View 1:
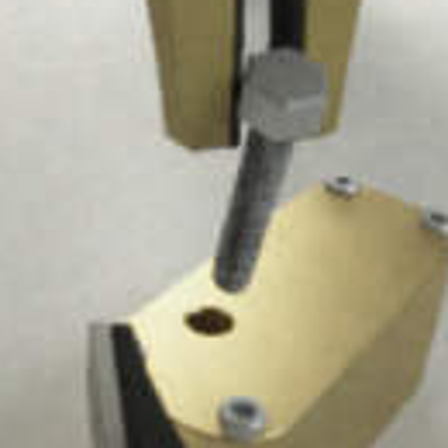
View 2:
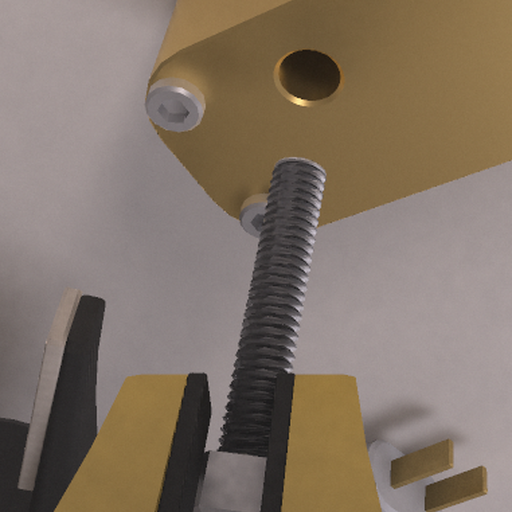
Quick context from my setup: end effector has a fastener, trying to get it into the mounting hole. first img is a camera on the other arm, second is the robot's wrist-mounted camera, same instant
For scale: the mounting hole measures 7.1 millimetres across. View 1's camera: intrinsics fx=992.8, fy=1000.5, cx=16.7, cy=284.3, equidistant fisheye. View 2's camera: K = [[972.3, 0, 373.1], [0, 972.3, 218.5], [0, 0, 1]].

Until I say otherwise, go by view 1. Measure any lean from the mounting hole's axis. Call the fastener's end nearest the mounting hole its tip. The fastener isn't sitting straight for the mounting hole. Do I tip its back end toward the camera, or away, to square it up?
Away
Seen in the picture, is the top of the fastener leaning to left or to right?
right
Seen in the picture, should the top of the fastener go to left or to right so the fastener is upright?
left
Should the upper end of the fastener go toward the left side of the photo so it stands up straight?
Yes
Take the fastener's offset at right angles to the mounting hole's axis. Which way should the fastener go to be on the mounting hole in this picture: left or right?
left
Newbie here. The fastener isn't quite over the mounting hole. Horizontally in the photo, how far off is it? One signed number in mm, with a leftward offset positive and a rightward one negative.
-2.4 mm
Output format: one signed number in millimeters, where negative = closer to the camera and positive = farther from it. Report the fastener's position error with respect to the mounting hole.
-4.0
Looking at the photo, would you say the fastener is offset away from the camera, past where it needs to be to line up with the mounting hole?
No
